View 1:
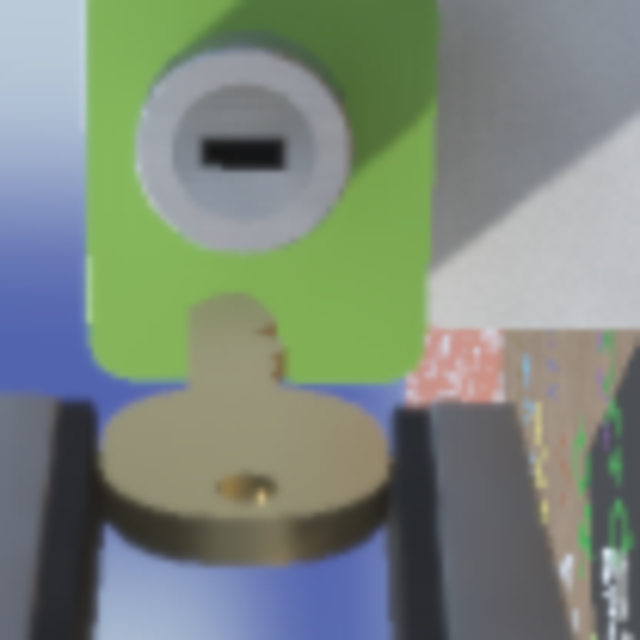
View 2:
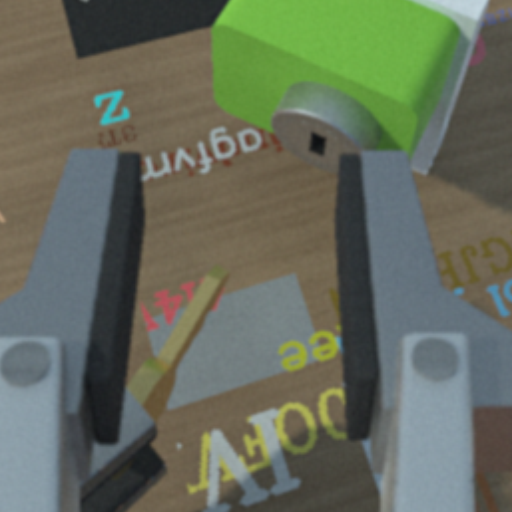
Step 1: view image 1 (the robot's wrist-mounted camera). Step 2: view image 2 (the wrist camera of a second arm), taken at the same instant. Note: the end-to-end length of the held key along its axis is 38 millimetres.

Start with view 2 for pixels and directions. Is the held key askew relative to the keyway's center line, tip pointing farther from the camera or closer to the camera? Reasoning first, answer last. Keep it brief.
Tip at (223, 270)
20 mm back along its center line: (162, 372)
If it were straight, that would be at (165, 372)
The difference has a component of 1.4 px farther from the camera
At about 1.35 px/mm, that's 1.4 / 1.35 = 1.0 mm
Its rear end leans asin(1.0 / 20) = 3° that way, so its tip points closer to the camera
=> closer
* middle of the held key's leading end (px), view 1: (234, 308)
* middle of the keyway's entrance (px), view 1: (243, 153)
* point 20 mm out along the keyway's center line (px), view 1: (239, 220)
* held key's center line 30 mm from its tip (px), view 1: (245, 484)
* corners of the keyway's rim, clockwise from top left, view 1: (200, 136), (287, 137), (286, 170), (200, 168)
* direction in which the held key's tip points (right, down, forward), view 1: [-0.13, -0.33, 0.94]
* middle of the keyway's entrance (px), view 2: (317, 144)
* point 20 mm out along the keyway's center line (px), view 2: (269, 232)
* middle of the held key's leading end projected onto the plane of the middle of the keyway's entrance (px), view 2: (298, 135)
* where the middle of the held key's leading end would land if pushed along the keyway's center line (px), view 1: (241, 193)
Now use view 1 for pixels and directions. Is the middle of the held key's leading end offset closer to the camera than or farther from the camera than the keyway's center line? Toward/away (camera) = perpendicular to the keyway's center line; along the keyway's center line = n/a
farther
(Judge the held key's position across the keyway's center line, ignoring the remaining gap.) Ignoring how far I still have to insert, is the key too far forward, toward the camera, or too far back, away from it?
It's too far back.
